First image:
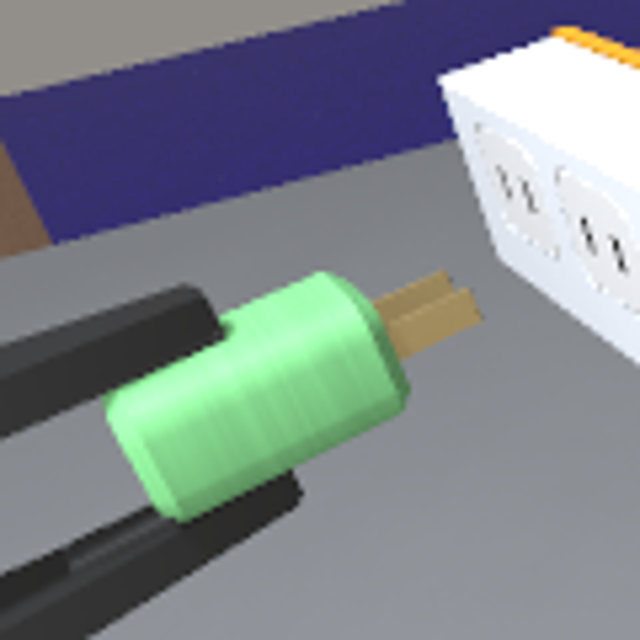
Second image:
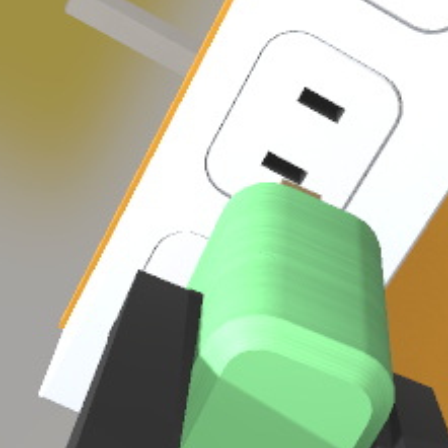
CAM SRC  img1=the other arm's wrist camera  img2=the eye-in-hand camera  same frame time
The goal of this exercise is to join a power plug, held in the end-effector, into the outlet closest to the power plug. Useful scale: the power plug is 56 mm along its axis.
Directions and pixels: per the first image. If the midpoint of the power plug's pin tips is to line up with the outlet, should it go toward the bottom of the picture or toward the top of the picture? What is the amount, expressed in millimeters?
down, 2.1 mm
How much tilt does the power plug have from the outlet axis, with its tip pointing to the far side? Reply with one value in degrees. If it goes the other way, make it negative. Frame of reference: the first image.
-1
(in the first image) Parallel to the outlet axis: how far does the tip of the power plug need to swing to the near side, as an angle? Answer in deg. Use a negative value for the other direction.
-1
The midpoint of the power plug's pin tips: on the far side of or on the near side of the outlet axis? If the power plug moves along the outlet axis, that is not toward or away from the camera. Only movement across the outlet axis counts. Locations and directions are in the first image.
far side
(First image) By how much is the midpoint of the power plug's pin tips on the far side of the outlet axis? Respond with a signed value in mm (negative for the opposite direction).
+4.6
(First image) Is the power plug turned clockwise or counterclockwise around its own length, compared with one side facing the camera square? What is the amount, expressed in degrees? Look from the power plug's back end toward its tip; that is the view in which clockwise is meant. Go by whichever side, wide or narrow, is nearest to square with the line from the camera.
Hard to tell from this view: somewhere between 43° clockwise and 12° clockwise. I'd look again from closer, or from another side.
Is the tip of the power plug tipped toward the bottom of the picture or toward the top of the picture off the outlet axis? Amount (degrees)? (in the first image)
up, 1°
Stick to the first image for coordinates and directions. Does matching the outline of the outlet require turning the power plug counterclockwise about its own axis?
no
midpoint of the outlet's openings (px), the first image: [603, 244]
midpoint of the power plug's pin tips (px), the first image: [463, 294]
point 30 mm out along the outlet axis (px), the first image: [447, 314]
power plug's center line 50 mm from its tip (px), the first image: [167, 432]
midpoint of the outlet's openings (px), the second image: [302, 137]
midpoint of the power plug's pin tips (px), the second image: [282, 225]
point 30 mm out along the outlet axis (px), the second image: [296, 211]
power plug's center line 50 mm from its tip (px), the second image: [272, 413]
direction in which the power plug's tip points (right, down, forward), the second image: [-0.03, -0.55, 0.83]
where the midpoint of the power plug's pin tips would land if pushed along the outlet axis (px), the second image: [288, 162]
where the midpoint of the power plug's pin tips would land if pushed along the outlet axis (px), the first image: [591, 237]
